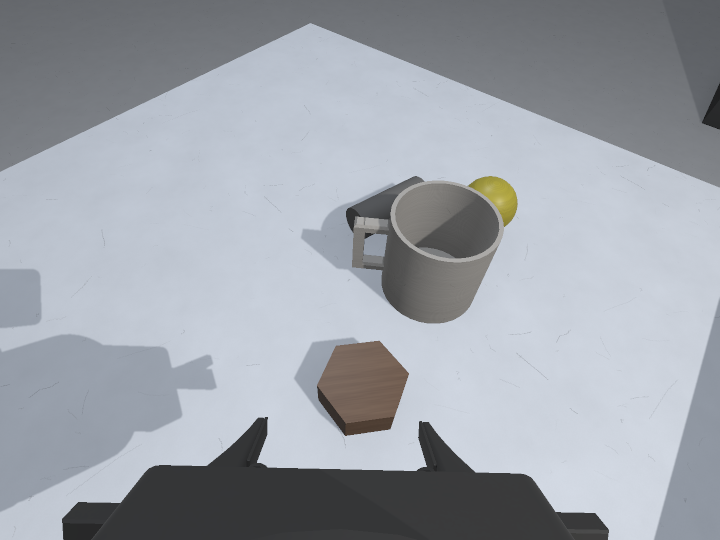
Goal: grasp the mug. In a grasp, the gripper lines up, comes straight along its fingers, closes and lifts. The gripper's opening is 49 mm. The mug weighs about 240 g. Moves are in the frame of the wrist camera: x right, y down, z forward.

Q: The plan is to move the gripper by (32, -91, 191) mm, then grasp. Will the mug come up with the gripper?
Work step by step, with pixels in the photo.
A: Open fingertips: (362, 217) and (425, 219)
Their height above the table: 81 mm
Way in: clear.
The fingers overlap it by 10 mm from their tips.
Width at the pads: 3 mm
Once gripped, the pads press on it head-on.
Weight: about 240 g
Center of mass: (428, 258)
The pads can hold that.
Answer: Yes.

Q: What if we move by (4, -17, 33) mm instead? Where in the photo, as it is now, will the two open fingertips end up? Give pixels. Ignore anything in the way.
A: (296, 353) and (417, 357)

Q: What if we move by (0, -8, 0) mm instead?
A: (267, 401) and (418, 405)

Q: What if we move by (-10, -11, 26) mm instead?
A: (256, 372) and (383, 376)

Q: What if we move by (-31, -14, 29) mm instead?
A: (205, 362) and (330, 366)
